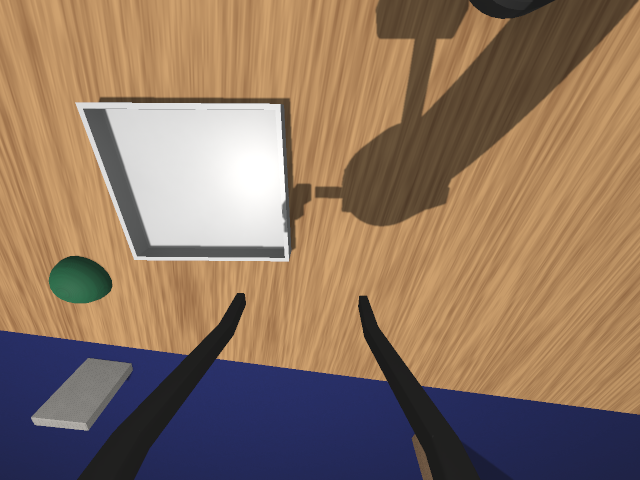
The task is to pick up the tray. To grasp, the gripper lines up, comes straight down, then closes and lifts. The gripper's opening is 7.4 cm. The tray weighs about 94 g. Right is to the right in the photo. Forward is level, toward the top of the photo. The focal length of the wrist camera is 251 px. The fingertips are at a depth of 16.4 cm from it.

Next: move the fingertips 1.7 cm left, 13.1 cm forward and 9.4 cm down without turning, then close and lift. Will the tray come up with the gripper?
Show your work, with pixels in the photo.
Open fingertips: [234, 80] and [331, 83]
Their height above the table: 1.0 cm
Way in: clear.
Between the pads: nothing. They close 1.0 cm to the side of it.
Answer: No

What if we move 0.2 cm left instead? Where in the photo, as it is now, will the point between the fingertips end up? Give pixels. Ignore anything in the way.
[298, 300]

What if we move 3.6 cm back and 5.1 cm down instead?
[307, 294]
